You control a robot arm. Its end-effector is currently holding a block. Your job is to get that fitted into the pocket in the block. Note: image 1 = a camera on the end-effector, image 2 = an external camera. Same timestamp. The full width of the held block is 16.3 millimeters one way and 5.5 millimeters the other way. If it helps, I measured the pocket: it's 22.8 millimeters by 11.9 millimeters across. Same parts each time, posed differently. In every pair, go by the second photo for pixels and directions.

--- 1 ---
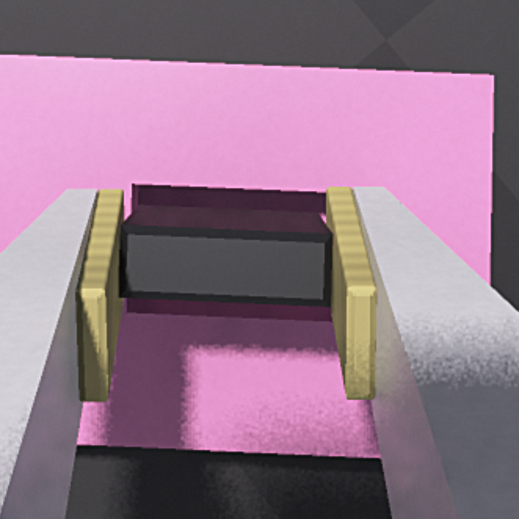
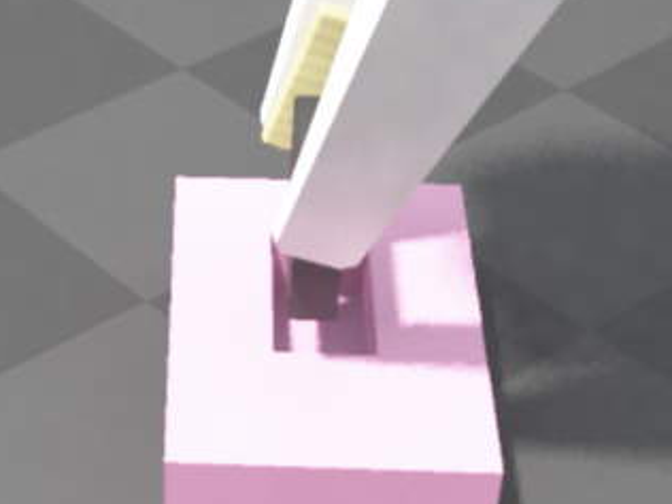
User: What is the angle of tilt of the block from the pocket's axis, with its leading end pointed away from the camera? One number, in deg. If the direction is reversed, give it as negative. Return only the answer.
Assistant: 0.1
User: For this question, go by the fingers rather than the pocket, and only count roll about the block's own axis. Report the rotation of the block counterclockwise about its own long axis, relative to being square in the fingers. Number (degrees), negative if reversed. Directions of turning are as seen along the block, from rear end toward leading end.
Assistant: -2.9
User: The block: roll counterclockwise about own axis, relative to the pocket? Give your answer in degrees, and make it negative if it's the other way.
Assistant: 0.0
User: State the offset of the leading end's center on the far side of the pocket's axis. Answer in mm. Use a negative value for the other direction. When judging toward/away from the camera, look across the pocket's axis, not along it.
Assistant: -2.3

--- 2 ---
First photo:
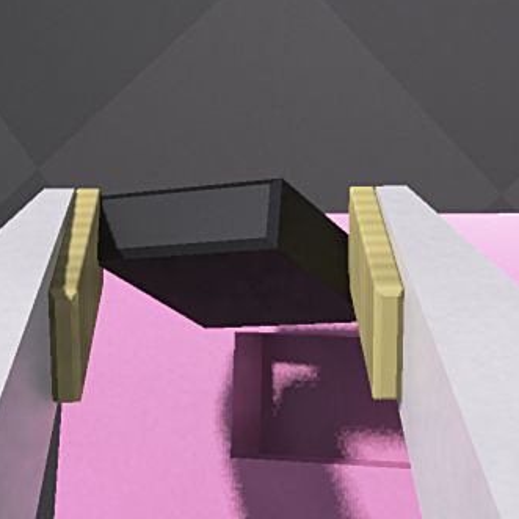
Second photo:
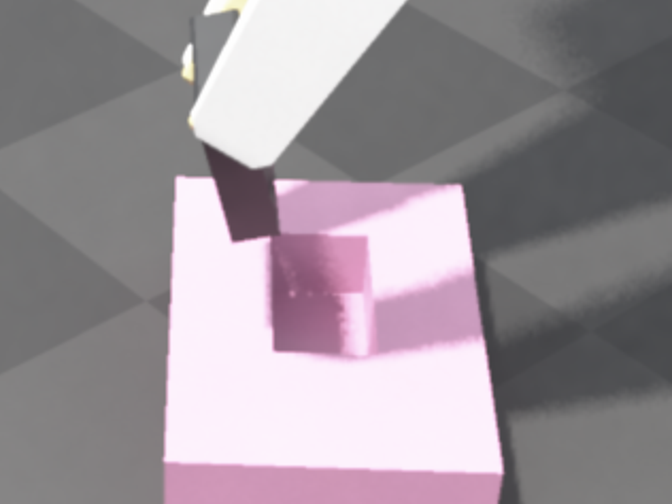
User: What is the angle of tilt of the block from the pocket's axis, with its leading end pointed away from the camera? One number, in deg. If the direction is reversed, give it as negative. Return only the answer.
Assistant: 9.8
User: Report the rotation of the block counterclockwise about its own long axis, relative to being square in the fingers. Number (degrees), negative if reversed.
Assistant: -6.6
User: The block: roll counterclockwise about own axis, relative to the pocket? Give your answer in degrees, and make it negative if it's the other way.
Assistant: 2.3
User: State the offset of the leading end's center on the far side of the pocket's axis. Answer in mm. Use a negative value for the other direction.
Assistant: -1.4

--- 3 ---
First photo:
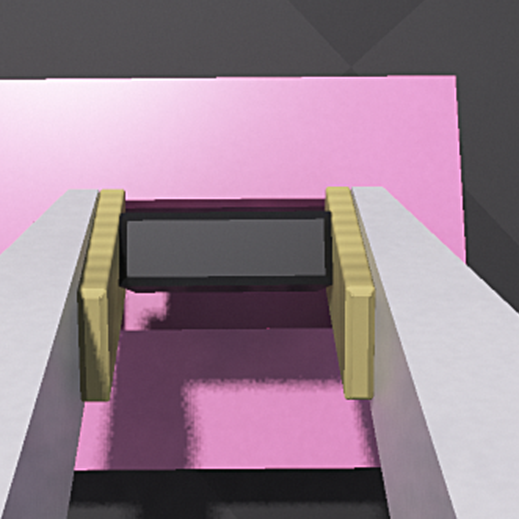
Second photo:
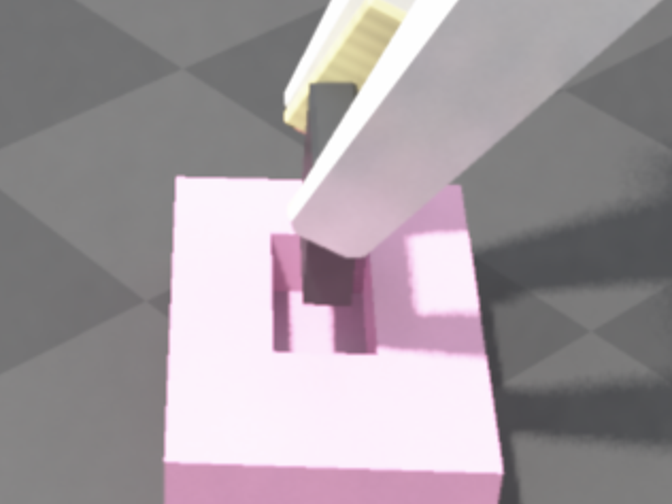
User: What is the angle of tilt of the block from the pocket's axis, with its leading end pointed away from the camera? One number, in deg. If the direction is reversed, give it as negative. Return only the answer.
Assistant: 0.0
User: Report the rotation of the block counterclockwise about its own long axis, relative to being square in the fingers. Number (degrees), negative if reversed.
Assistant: 0.0
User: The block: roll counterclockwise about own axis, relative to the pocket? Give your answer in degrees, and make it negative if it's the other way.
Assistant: 0.0
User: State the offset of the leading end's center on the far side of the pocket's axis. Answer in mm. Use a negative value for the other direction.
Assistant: 0.0

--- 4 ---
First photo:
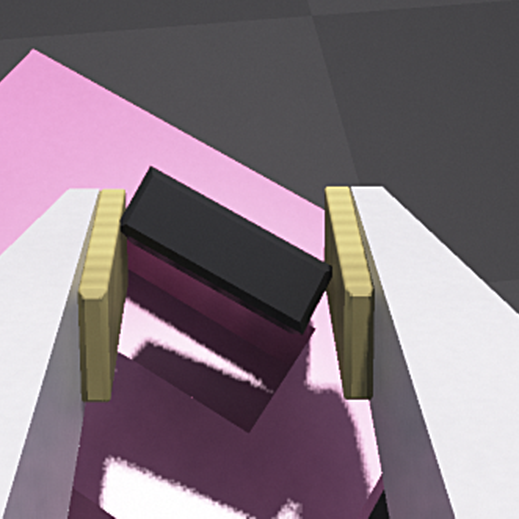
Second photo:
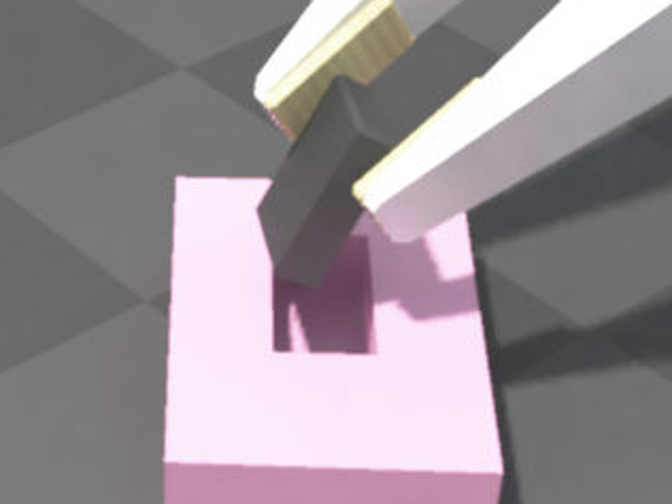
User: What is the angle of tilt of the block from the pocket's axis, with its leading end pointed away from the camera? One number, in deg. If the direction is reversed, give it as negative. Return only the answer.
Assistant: -14.8
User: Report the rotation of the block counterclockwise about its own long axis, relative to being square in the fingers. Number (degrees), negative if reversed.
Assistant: -29.3
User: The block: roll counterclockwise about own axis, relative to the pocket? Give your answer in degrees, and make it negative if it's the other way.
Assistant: 4.3
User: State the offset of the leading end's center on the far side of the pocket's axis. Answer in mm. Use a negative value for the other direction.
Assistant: 1.5

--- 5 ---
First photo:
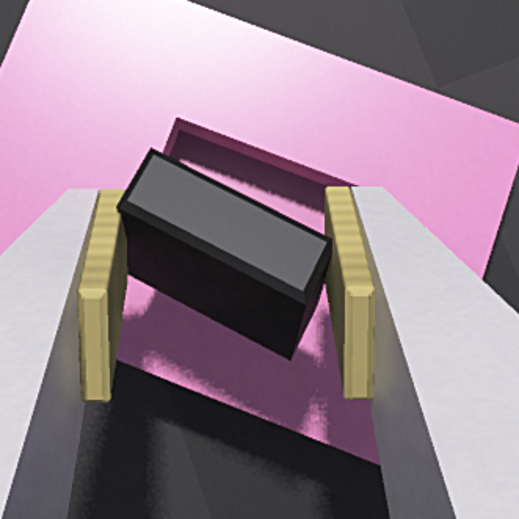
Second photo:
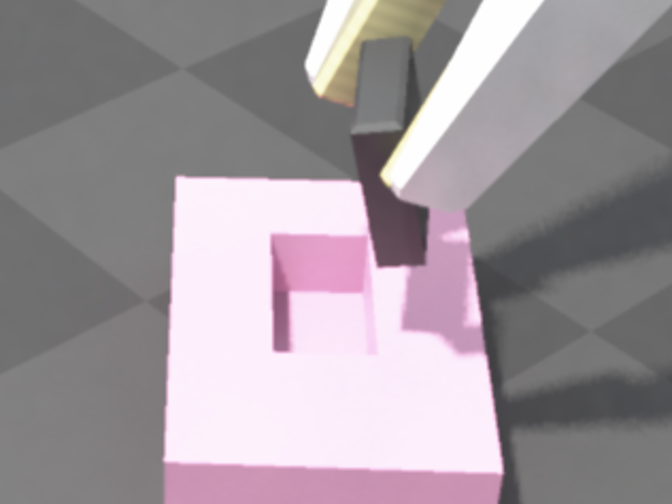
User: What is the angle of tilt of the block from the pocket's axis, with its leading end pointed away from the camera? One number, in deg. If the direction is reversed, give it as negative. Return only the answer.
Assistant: 5.1
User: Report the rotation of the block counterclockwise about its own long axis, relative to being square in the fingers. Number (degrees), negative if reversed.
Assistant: -28.0
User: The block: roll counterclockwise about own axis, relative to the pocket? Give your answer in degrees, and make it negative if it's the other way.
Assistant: -6.8

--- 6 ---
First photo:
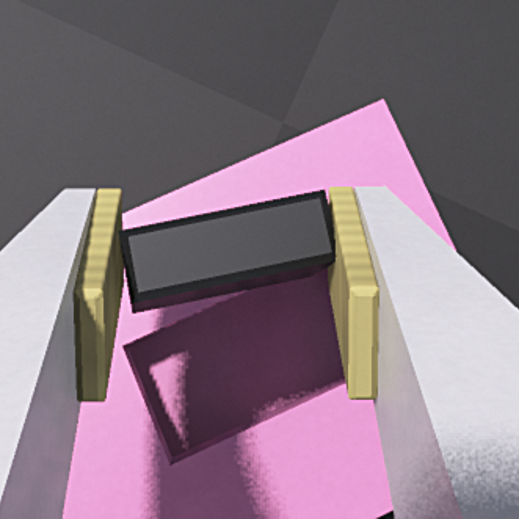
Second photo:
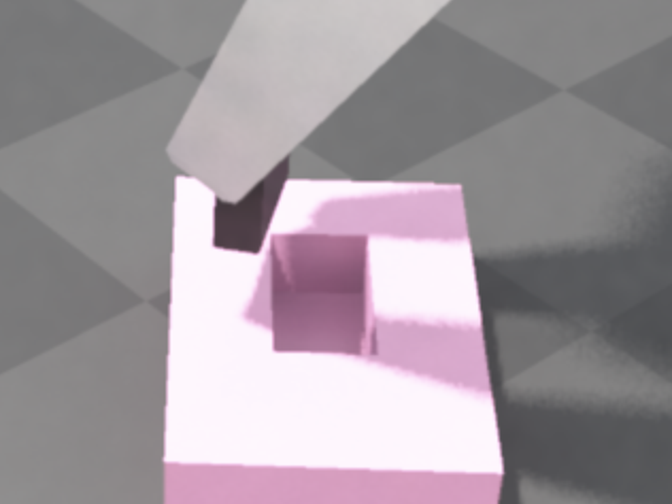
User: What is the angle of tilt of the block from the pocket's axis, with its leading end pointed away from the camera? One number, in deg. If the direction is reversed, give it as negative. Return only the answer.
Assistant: -2.7
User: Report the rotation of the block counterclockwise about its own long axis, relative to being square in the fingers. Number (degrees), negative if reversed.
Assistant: 11.1
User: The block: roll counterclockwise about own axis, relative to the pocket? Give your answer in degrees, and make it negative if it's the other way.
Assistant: -12.2
